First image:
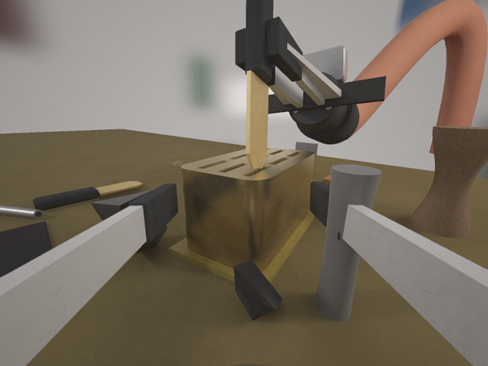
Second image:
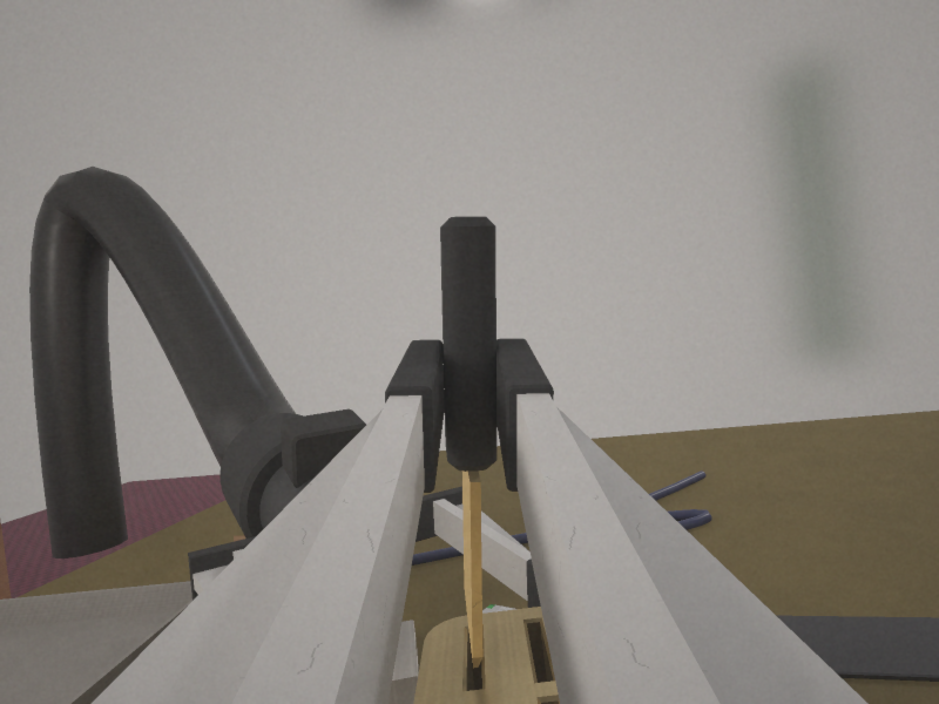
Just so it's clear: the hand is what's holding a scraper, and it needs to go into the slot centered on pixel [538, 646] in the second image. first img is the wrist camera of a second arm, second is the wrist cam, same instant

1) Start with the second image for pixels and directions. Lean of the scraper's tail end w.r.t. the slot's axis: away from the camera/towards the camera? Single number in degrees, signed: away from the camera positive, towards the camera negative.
-11

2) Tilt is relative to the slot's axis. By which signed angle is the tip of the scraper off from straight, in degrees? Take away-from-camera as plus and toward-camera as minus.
+11°

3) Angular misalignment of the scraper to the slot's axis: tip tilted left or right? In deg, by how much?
left, 6°

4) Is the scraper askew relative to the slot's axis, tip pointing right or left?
left

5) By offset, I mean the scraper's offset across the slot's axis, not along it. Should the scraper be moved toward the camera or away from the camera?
toward the camera

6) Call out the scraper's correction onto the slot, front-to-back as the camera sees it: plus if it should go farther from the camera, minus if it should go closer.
-1.0 mm

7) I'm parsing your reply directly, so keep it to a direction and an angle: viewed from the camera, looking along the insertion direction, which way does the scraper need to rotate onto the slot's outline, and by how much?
clockwise 4°

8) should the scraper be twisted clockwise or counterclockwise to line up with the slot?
clockwise

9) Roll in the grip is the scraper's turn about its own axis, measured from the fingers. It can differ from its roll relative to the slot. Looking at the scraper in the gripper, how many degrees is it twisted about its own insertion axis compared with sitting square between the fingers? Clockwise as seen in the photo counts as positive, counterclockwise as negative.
-4°

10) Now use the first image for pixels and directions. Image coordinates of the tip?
(257, 168)

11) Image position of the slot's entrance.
(234, 167)

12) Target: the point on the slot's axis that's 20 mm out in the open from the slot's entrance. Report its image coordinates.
(234, 135)

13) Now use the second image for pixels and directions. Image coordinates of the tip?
(473, 646)

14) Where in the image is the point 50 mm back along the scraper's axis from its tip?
(470, 463)

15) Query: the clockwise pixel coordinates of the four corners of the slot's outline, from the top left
(526, 620), (539, 619), (553, 678), (537, 680)

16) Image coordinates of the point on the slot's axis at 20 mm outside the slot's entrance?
(529, 569)

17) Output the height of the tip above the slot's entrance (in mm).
1.6 mm

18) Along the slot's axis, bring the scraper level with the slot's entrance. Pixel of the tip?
(473, 652)

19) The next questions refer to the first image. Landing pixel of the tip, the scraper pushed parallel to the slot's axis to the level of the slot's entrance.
(257, 170)

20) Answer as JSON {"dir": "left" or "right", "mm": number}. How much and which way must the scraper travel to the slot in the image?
{"dir": "left", "mm": 14.0}

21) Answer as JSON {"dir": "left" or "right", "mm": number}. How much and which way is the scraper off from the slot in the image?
{"dir": "right", "mm": 14.0}

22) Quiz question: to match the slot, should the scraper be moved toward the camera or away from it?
Away from it

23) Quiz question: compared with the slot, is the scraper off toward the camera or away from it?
Toward it
